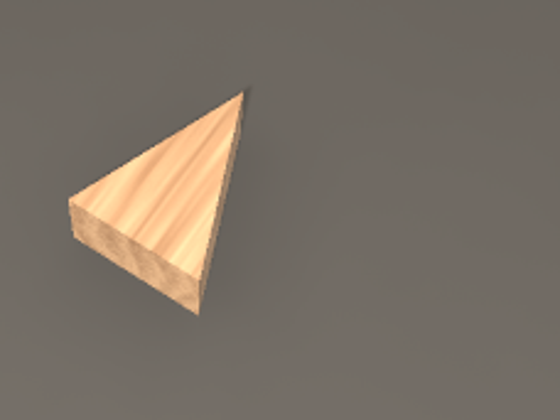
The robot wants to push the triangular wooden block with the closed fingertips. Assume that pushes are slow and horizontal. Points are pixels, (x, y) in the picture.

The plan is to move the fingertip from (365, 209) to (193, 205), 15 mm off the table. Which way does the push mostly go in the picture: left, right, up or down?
left

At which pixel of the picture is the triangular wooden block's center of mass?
(171, 207)

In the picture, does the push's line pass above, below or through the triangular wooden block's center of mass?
Through it

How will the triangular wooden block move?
It slides along with almost no turn.
